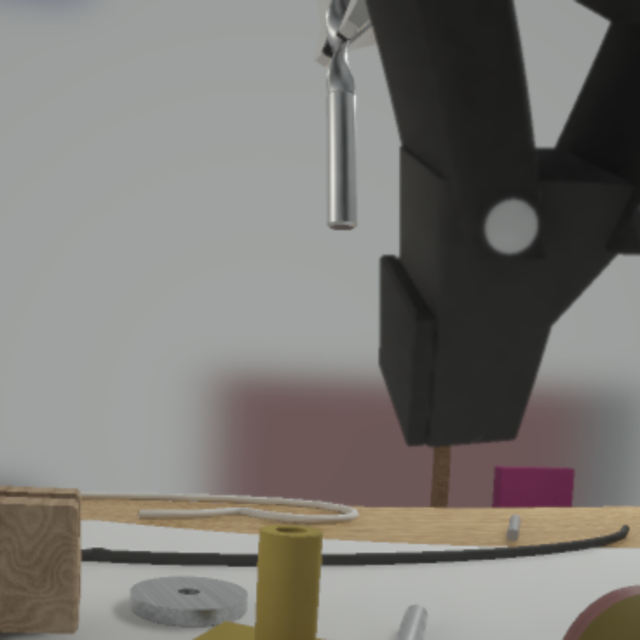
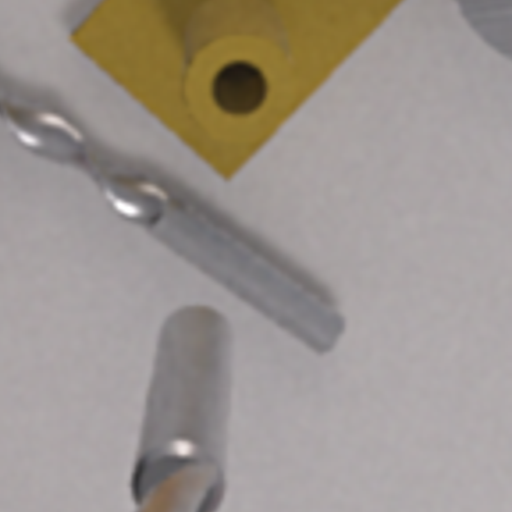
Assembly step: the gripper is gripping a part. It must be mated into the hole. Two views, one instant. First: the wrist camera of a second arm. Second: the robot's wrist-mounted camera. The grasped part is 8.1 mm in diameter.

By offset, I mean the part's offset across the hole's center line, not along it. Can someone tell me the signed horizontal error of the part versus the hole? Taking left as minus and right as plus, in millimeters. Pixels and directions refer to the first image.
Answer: +10.1 mm
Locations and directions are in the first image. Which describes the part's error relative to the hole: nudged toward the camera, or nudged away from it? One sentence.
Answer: It's nudged toward the camera.
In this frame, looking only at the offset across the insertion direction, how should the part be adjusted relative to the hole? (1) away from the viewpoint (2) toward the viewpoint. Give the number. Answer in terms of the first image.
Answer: 1
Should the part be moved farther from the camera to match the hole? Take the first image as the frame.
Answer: Yes
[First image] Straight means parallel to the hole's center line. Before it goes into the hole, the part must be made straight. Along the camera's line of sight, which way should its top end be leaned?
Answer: Away from the camera
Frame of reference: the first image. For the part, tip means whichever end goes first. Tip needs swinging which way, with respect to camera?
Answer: Toward the camera.
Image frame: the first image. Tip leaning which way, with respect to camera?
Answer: Away from the camera.
